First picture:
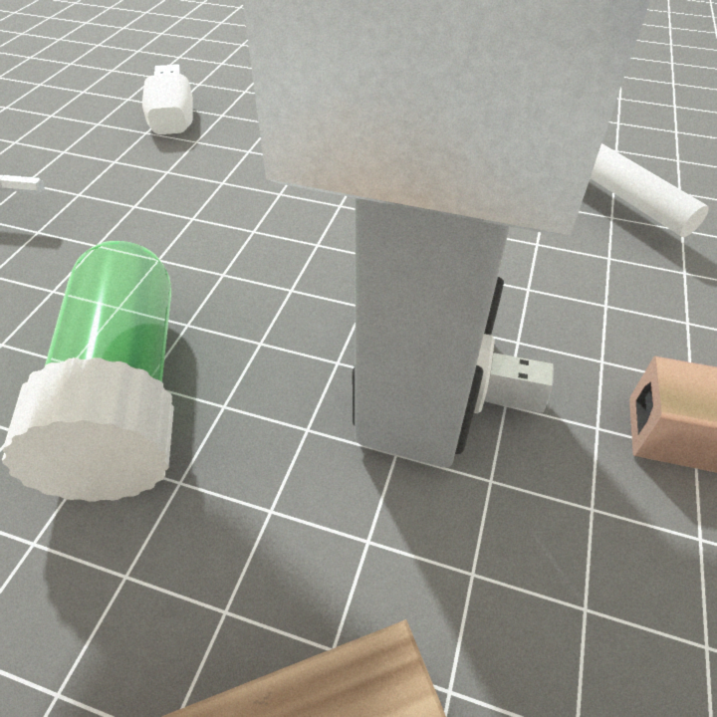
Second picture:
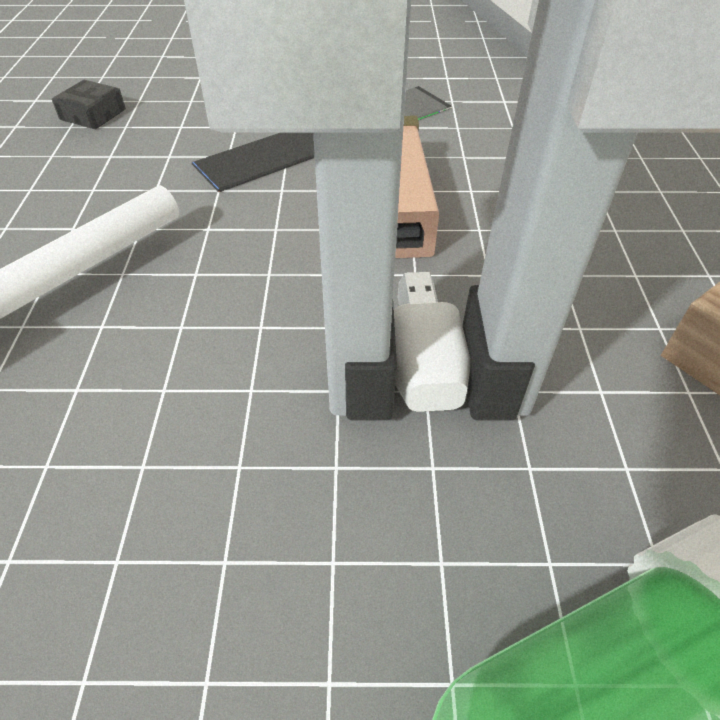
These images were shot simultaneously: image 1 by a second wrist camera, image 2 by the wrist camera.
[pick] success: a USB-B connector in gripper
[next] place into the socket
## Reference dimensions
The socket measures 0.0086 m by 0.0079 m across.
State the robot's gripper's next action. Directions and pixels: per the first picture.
It's lined up and straight, so push it straight in.
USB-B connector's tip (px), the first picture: (548, 386)
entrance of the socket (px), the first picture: (644, 406)
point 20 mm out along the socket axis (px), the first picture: (538, 385)
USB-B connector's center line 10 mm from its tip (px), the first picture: (497, 376)
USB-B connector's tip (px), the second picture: (415, 283)
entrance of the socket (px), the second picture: (407, 235)
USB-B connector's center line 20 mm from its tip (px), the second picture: (427, 348)
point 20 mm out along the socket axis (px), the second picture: (417, 290)
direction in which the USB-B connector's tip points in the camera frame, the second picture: [-0.06, -0.75, 0.65]
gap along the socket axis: 1.8 cm
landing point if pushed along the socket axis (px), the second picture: (406, 235)
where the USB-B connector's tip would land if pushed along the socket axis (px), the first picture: (644, 404)
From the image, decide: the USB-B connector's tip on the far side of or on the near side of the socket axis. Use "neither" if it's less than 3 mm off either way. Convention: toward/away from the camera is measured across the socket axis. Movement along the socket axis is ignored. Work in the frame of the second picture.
neither
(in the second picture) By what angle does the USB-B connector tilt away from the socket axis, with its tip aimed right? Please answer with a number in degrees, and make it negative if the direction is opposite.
0
